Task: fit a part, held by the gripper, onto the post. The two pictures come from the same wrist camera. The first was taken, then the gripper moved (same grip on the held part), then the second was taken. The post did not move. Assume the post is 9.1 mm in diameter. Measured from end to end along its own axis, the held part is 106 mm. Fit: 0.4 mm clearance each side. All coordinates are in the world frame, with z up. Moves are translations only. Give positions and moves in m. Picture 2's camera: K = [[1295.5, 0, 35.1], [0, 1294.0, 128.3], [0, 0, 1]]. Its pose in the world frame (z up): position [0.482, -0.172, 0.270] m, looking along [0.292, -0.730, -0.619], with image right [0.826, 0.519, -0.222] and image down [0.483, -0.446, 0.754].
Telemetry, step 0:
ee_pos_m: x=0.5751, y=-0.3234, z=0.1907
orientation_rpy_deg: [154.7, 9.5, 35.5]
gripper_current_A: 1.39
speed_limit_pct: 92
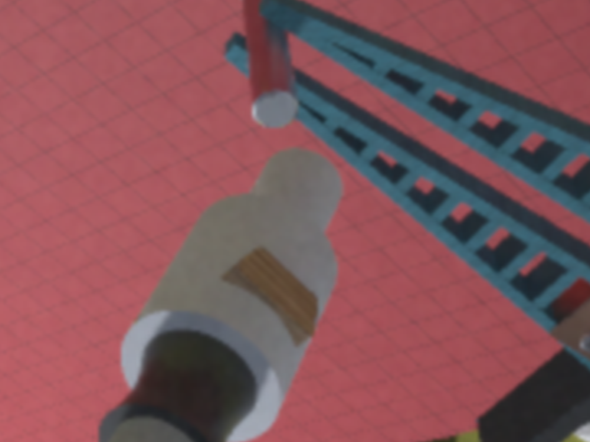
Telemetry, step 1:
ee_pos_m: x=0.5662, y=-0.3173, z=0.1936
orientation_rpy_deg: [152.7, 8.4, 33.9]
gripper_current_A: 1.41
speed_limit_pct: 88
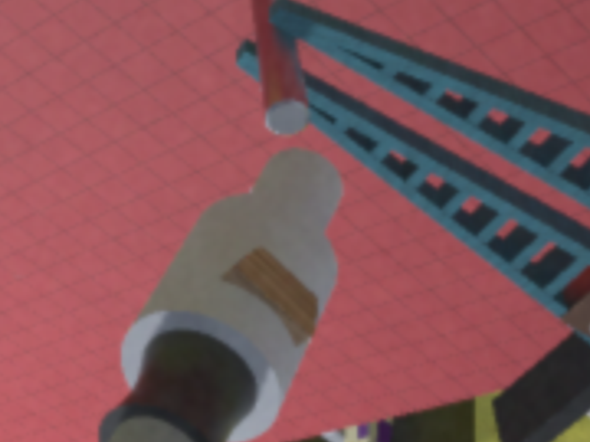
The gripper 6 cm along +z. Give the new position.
x=0.5662, y=-0.3173, z=0.2536
